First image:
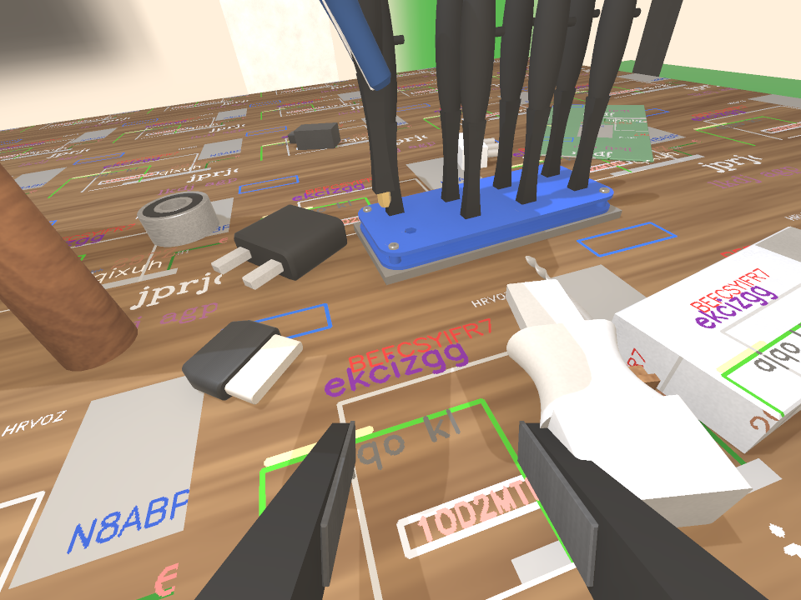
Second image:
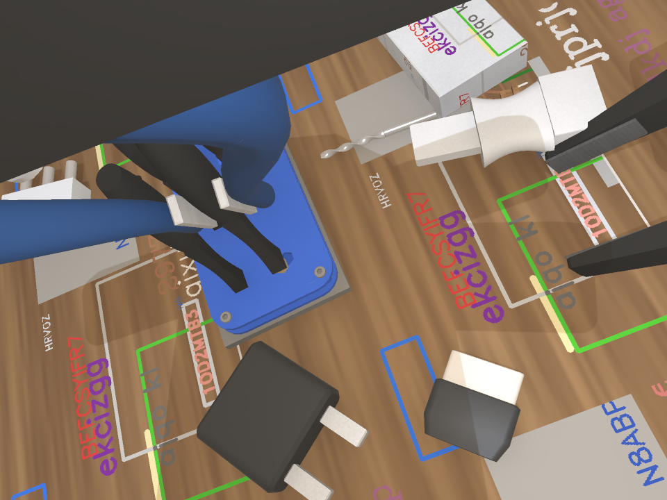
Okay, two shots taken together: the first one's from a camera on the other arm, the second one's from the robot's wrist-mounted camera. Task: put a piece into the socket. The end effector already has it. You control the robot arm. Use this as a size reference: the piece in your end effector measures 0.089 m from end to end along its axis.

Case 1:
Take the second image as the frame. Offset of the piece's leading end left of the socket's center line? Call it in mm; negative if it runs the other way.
-3.6

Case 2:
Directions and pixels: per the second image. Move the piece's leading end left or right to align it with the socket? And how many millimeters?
left, 3.6 mm

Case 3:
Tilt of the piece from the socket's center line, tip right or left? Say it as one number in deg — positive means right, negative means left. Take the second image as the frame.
0

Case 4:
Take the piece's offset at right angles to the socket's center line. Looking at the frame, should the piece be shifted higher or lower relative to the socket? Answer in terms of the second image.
Higher
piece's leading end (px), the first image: [385, 205]
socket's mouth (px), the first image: [410, 230]
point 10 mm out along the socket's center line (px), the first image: [409, 209]
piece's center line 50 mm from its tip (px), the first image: [367, 59]
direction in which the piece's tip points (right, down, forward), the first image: [0.08, 0.77, 0.63]
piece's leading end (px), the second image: [282, 268]
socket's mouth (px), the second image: [286, 258]
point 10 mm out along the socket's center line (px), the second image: [277, 248]
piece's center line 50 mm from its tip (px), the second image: [221, 205]
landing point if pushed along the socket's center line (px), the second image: [295, 281]
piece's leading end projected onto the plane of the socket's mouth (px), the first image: [388, 236]

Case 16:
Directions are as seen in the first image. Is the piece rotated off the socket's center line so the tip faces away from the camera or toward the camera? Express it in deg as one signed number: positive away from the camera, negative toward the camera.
0
